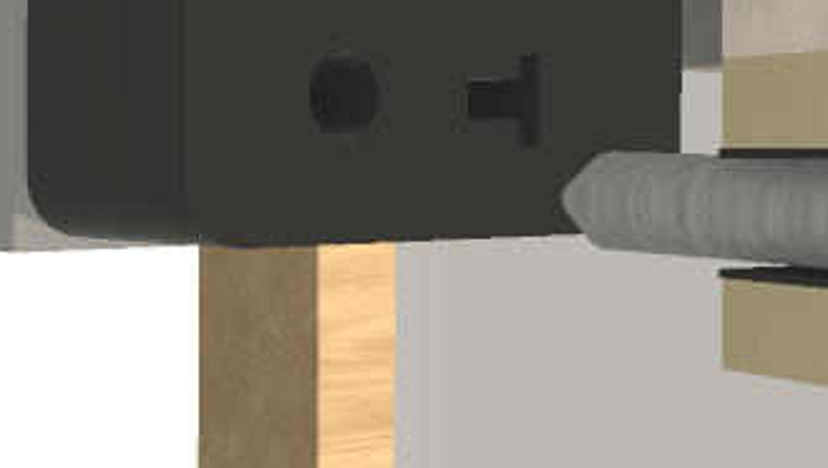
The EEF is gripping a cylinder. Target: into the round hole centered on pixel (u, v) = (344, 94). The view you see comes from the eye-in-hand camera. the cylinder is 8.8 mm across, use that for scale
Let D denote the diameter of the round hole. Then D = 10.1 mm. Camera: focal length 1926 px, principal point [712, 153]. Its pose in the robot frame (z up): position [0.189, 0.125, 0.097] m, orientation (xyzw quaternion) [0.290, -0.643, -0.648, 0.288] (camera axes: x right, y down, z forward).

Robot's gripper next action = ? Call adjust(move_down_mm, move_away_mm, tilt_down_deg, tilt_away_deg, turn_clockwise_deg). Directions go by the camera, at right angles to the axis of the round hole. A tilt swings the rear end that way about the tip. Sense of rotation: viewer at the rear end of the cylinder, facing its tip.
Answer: adjust(-10.5, 16.6, -1, 3, 0)

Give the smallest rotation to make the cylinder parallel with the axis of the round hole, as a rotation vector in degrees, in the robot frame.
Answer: [1, 0, -3]

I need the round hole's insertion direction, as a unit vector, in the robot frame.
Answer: [0.00, 1.00, 0.00]

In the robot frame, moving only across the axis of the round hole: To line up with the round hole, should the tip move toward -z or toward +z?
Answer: -z

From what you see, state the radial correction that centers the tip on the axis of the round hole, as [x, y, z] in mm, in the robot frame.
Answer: [-16.6, 0.0, -10.5]

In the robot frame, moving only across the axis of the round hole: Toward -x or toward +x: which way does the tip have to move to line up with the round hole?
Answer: -x
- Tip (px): [573, 198]
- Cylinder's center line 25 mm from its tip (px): [774, 210]
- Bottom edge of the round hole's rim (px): [344, 137]
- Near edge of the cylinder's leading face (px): [562, 198]
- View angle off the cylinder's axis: 41.2°
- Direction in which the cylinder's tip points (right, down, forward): [-0.71, -0.02, 0.70]
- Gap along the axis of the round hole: 55.5 mm
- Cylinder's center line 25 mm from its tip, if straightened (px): [785, 205]
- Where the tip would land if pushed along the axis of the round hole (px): [222, 186]
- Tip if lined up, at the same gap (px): [696, 87]
